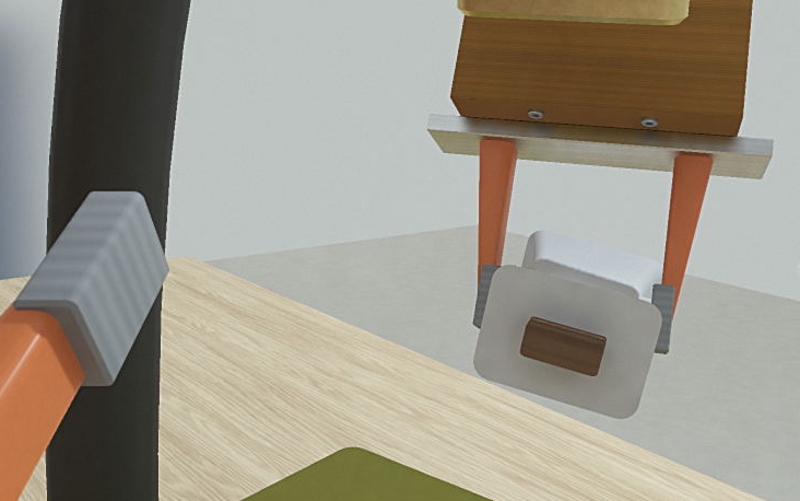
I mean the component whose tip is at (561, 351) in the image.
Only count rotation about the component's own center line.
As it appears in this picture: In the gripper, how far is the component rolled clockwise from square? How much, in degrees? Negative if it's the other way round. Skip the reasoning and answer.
+9.3

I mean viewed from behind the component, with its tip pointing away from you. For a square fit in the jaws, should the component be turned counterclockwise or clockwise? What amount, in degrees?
clockwise, 9.3 deg

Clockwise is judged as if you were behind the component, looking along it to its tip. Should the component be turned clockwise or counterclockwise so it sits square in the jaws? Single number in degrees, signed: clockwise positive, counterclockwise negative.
+9.3
